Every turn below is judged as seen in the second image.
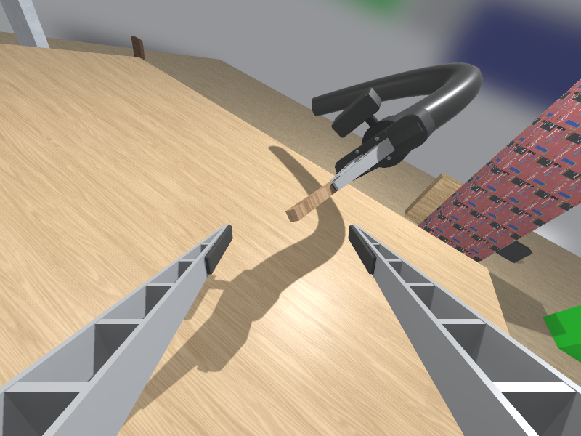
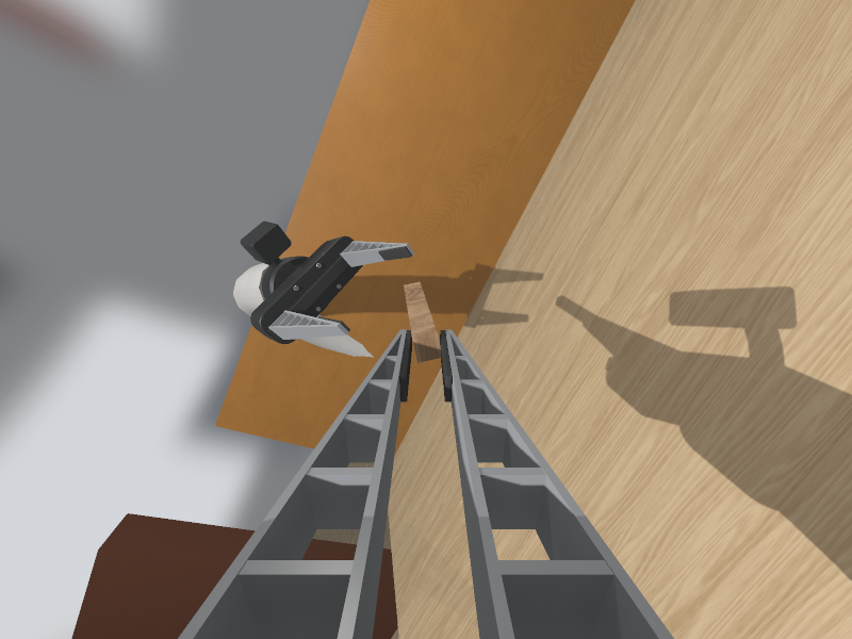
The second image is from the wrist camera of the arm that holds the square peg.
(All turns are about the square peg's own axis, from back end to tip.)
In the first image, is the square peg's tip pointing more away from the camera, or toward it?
Toward
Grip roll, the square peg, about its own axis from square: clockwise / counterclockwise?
Counterclockwise
